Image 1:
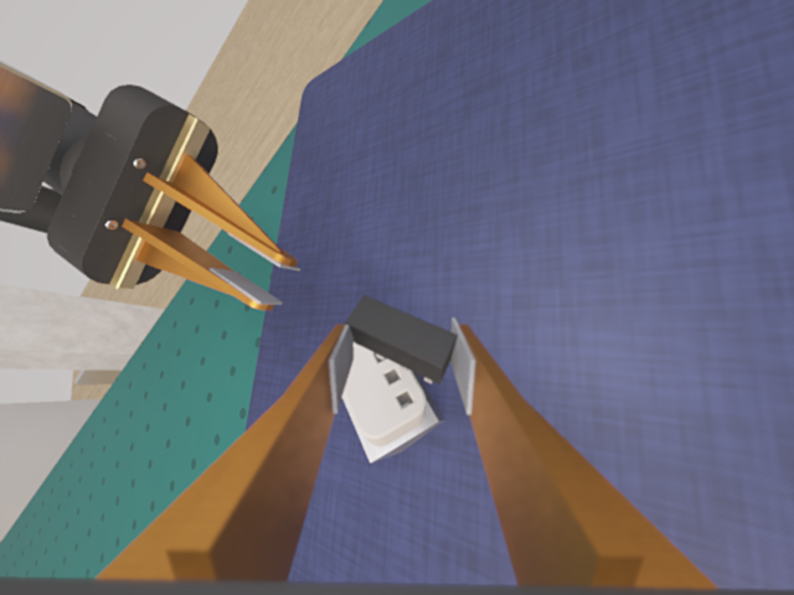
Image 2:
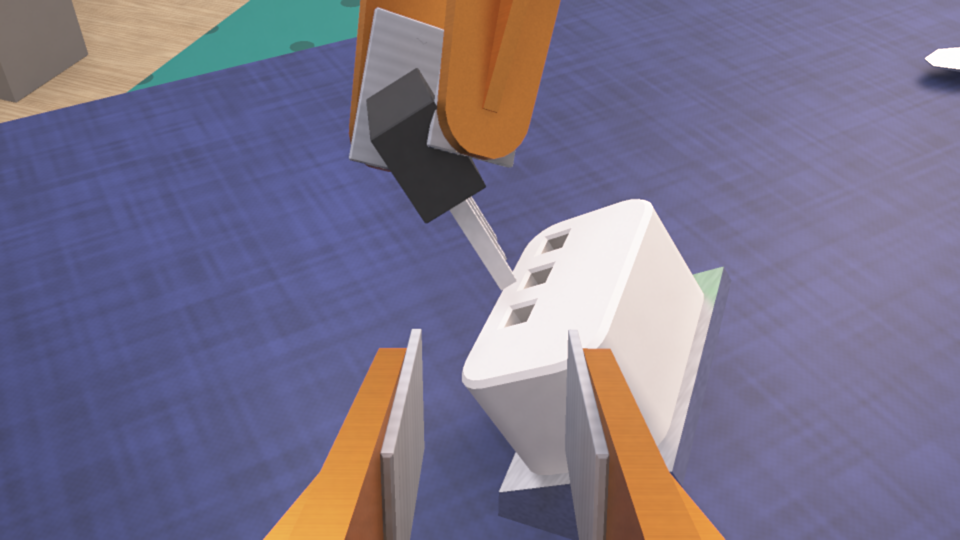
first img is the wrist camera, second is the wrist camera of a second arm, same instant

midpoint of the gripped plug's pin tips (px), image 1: (405, 366)
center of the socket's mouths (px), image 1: (392, 375)
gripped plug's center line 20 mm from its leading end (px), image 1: (402, 350)
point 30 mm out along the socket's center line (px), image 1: (386, 349)
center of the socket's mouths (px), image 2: (536, 276)
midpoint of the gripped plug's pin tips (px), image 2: (498, 260)
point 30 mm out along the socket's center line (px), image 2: (457, 159)
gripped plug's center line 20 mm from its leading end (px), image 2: (448, 183)
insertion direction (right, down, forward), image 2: [0.53, 0.75, 0.39]
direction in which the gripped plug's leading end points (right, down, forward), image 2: [0.50, 0.77, 0.38]
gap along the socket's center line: 5.7 mm
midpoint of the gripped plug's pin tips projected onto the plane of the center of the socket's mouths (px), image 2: (512, 280)
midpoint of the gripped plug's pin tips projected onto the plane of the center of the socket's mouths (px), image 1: (405, 370)
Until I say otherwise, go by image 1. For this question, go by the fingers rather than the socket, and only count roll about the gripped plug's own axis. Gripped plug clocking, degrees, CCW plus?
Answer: -27°
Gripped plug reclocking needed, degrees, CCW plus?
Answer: +27°
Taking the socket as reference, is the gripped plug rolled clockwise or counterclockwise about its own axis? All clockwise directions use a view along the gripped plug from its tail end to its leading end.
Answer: counterclockwise
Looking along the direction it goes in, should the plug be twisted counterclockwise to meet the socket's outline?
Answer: No.
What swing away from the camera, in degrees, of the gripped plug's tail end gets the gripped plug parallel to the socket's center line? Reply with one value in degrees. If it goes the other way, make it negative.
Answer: 2
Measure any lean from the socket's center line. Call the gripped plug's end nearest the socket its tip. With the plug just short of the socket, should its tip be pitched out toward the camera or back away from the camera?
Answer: Out toward the camera
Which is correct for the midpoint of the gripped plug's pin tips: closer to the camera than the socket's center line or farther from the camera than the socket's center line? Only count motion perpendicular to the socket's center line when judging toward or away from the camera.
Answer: farther
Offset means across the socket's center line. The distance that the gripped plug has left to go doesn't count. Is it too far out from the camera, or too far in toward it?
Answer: Too far out from the camera, 1.4 mm.
